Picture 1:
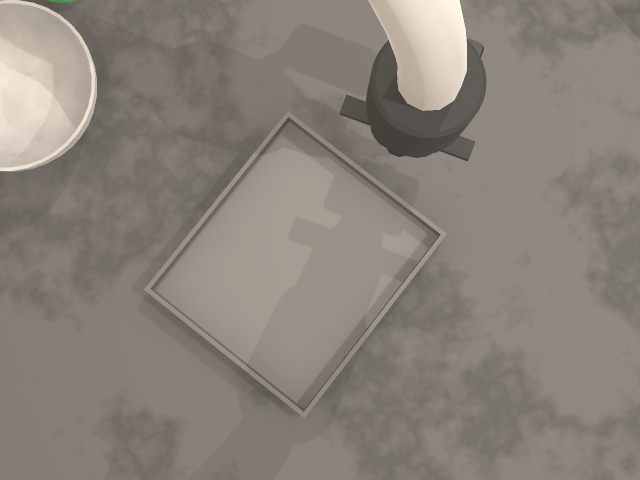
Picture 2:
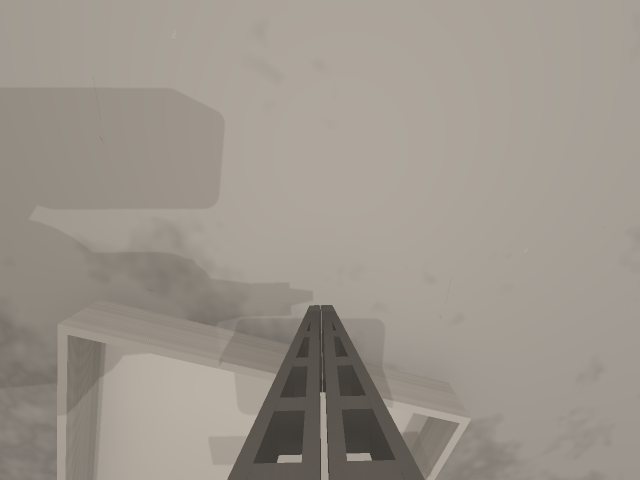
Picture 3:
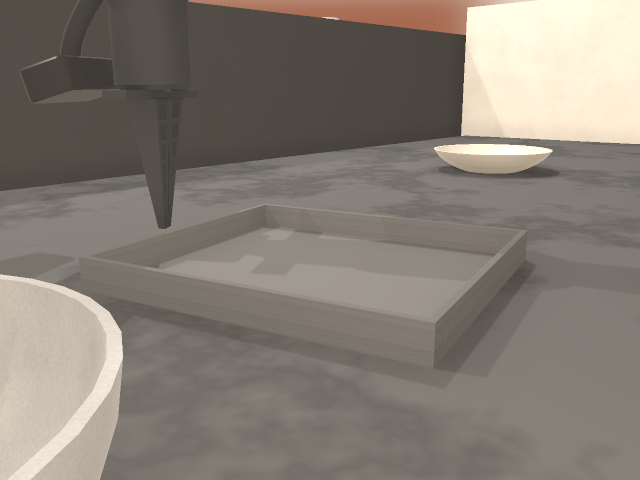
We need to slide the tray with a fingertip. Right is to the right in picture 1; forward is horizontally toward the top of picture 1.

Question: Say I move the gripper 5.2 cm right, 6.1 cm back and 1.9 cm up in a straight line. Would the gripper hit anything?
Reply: No
